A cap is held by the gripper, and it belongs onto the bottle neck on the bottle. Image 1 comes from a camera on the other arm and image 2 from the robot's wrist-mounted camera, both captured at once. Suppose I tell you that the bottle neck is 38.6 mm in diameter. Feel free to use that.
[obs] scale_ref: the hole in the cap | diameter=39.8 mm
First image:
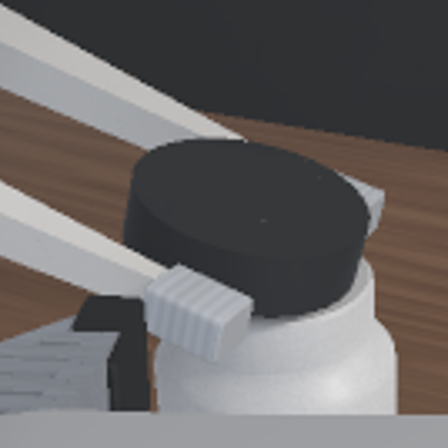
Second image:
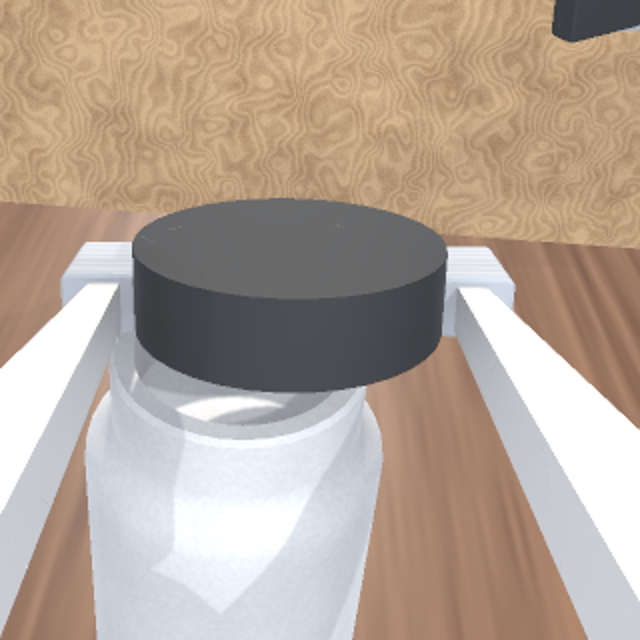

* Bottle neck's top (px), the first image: (270, 275)
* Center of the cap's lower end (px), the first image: (239, 251)
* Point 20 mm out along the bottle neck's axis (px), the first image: (266, 178)
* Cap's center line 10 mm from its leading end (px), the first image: (249, 204)
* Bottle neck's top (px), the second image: (241, 349)
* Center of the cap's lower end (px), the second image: (288, 321)
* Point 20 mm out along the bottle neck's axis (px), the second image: (247, 236)
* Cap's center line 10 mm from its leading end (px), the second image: (290, 255)
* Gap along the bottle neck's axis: 8 mm
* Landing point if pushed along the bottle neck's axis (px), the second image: (285, 363)
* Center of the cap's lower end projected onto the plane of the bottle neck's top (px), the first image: (241, 287)

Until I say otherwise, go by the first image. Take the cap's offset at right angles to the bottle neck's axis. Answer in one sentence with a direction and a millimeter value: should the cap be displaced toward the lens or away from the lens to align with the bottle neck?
It should be displaced 4 mm away from the lens.

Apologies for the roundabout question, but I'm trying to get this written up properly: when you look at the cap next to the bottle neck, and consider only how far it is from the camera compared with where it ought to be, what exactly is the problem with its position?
It's too close to the camera

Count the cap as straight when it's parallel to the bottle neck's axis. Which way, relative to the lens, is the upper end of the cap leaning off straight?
Toward the lens

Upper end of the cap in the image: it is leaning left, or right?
right

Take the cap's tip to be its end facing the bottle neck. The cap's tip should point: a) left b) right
b

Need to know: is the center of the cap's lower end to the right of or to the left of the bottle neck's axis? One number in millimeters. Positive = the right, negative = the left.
-6

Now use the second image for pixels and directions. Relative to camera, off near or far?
Near
